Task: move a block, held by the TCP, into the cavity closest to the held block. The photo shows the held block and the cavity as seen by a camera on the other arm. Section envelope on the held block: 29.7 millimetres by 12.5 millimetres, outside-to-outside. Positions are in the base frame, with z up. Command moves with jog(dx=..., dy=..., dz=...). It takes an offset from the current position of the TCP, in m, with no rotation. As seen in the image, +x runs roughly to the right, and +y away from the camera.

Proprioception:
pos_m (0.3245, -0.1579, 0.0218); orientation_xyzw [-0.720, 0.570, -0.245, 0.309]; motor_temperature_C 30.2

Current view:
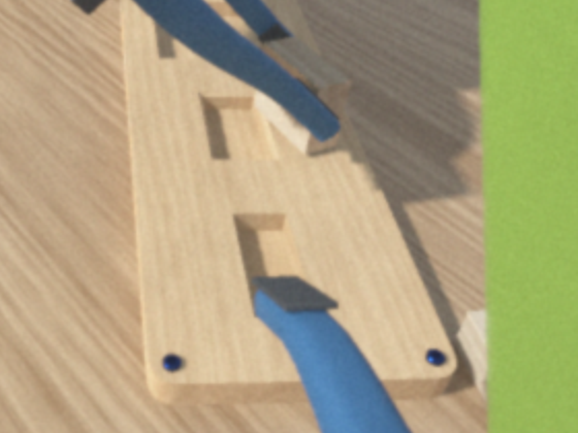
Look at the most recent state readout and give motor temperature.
30.2 C
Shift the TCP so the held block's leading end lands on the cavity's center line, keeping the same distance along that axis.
jog(dx=-0.0191, dy=-0.0011, dz=0.0000)
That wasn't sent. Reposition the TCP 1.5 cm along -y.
jog(dx=0.0000, dy=-0.0150, dz=0.0000)
